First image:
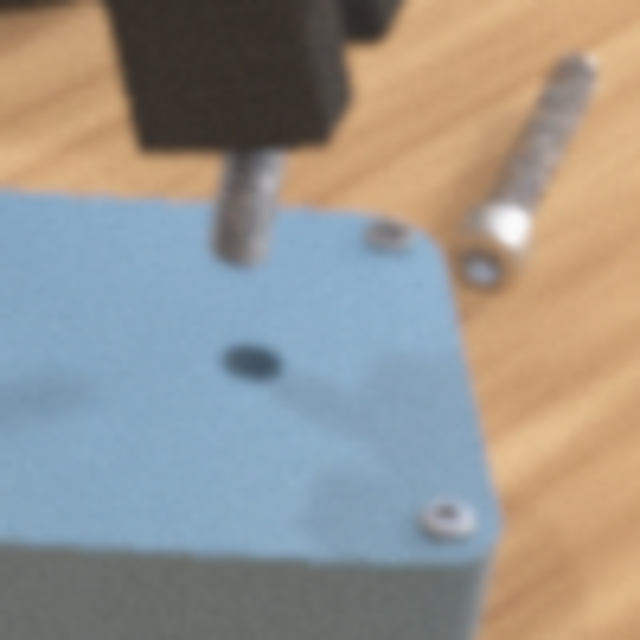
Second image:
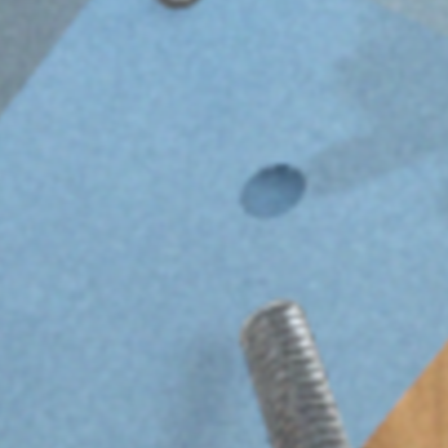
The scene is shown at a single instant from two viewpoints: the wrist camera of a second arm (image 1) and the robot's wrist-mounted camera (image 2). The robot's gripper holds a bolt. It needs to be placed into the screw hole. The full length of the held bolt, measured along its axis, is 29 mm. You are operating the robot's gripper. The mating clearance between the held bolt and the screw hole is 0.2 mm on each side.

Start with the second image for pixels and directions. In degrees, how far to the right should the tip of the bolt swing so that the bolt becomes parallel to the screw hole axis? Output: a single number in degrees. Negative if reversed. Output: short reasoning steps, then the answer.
Tip at x=271, y=323
10 mm back along its center line: x=307, y=438
If it were straight, that would be at x=299, y=436
The difference has a component of 7.7 px to the right
At about 13.12 px/mm, that's 7.7 / 13.12 = 0.6 mm
Its back end leans asin(0.6 / 10) = 3° that way, so its tip points to the left
Answer: 3
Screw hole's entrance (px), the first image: x=252, y=363
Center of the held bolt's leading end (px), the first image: x=237, y=250
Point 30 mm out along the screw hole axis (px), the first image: x=295, y=93
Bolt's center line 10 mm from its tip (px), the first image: x=252, y=165
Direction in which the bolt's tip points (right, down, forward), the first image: [-0.06, 0.81, 0.58]
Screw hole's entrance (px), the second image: x=273, y=191
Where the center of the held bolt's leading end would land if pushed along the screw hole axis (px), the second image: x=243, y=210
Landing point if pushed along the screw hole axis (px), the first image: x=220, y=352
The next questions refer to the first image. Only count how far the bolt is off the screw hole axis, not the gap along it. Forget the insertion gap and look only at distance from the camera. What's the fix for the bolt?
Move it toward the camera.
